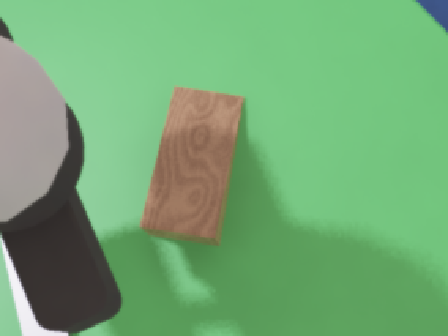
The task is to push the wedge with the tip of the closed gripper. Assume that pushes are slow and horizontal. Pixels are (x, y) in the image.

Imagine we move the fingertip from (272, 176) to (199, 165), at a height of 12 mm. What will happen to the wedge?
It slides, and turns counterclockwise by about 30° (seen from above).
